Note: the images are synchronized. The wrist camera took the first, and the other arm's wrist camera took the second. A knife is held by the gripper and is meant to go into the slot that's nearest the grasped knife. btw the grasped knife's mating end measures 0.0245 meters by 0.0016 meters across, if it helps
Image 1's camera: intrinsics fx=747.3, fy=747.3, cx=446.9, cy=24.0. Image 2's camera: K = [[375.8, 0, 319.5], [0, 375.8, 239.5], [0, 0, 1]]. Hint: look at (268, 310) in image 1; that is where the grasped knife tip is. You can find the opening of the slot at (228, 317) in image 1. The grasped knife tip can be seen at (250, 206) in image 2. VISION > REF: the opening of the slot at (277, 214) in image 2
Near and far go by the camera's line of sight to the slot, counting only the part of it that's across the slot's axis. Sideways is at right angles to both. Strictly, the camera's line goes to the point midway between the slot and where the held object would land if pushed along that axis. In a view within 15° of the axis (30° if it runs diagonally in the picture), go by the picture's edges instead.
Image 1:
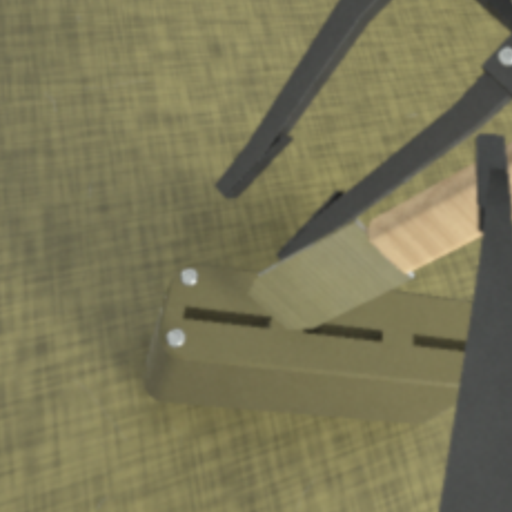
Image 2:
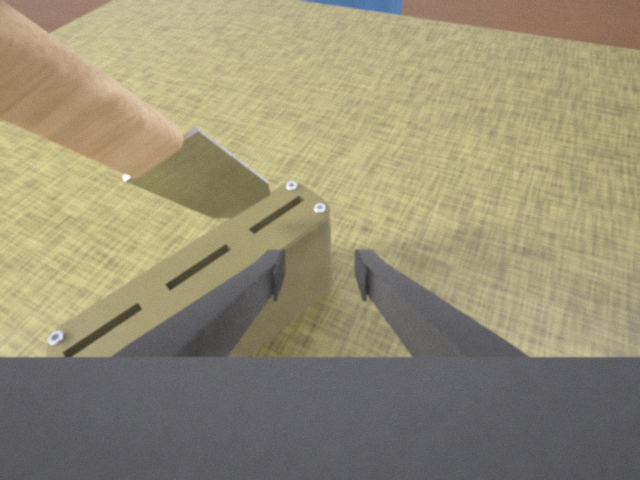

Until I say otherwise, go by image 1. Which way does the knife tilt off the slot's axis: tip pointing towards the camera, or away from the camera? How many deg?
19.1 deg towards
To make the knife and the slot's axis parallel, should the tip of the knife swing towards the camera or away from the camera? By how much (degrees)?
19.1 deg away
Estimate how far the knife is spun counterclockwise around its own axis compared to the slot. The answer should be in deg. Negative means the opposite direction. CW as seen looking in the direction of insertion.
-20.6
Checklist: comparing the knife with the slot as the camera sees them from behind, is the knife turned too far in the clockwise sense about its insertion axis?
Yes
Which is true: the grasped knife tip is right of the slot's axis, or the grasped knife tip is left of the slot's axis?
Right
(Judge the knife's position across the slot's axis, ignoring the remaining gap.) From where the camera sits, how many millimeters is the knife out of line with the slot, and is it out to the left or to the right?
10 mm, to the right
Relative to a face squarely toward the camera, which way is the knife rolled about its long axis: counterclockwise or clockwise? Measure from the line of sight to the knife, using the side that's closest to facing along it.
Counterclockwise
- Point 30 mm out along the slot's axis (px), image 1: (245, 284)
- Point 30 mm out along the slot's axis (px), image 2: (265, 157)
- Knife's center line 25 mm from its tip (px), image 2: (212, 184)
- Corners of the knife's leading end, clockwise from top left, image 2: (231, 216), (269, 193), (270, 194), (231, 218)
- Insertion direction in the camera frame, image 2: [0.06, 0.61, 0.79]
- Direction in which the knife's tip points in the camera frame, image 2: [0.31, 0.19, 0.93]
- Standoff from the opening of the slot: 12 mm
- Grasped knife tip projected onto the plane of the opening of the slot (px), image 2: (256, 226)
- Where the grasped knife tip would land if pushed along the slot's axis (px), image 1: (260, 323)
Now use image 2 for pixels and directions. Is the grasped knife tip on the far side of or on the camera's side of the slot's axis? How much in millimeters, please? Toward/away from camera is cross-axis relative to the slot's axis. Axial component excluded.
4 mm to the camera's side
